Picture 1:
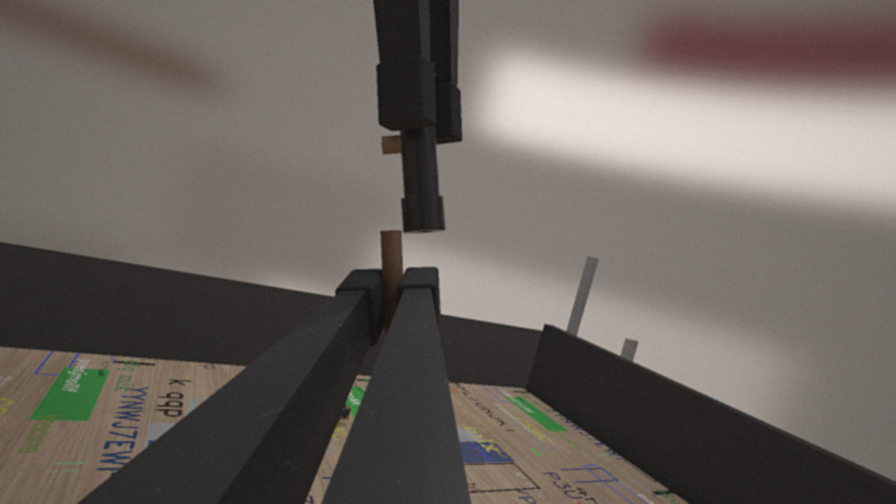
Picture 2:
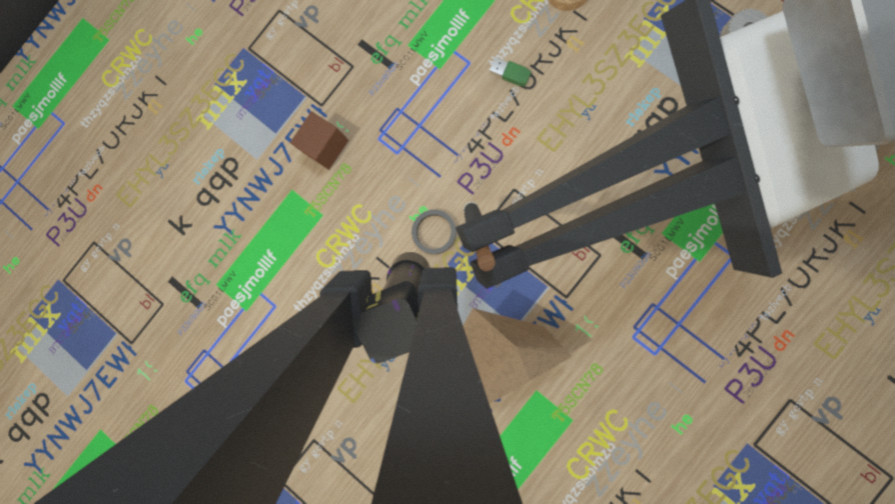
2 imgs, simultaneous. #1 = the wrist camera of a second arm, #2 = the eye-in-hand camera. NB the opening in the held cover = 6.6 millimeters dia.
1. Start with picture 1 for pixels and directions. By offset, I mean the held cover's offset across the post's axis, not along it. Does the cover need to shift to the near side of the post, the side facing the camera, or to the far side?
near
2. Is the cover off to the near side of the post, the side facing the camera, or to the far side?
far
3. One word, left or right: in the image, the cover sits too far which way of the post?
right
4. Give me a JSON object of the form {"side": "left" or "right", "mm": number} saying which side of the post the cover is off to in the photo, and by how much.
{"side": "right", "mm": 10.4}
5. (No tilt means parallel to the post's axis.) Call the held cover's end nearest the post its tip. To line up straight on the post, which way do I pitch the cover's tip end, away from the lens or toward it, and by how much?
Away from the lens, 2°
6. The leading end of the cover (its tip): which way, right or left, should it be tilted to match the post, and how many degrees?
Left, 2°
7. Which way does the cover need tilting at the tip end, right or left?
Left
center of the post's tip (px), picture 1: (390, 230)
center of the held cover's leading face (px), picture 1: (424, 231)
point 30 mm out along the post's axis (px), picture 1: (386, 125)
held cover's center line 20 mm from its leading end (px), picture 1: (420, 173)
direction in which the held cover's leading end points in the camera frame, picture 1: [0.07, 1.00, -0.01]
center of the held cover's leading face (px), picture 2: (410, 270)
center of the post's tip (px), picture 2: (486, 262)
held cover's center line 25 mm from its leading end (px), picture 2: (402, 293)
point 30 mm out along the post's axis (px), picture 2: (493, 285)
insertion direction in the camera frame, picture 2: [0.01, -0.22, 0.98]
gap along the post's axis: 0.4 mm
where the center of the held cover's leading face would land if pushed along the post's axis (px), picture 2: (410, 270)
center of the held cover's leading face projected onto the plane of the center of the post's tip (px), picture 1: (424, 233)
